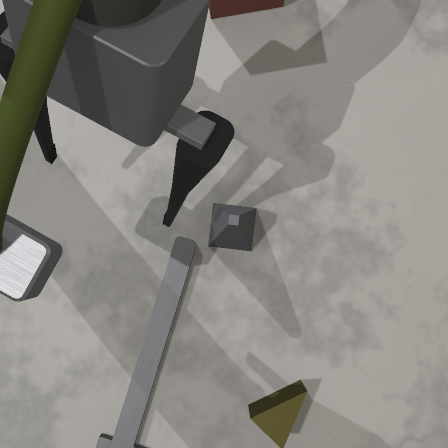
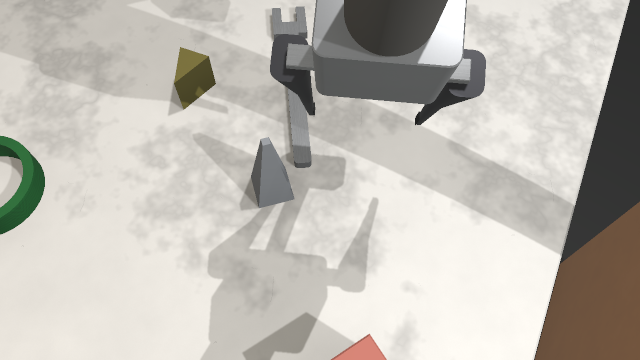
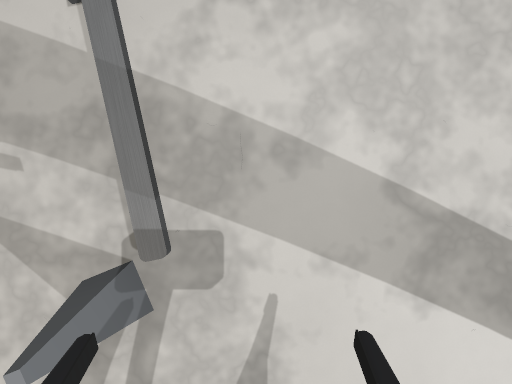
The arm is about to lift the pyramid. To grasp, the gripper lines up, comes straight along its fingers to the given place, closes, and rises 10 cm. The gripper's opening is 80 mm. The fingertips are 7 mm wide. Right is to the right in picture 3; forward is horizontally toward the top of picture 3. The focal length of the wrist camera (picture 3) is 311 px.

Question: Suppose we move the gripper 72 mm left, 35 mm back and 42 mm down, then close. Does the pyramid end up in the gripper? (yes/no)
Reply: no

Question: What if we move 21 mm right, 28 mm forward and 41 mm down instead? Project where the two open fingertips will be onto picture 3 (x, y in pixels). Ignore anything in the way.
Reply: [190, 229] and [372, 226]

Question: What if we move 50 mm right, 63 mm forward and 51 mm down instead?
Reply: [257, 152] and [428, 150]

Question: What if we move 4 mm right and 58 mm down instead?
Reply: [164, 280] and [325, 279]

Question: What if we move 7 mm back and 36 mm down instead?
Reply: [140, 314] and [327, 312]

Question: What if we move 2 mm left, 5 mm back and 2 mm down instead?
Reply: [94, 352] and [346, 349]

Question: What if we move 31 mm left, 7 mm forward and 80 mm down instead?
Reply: [113, 256] and [255, 255]
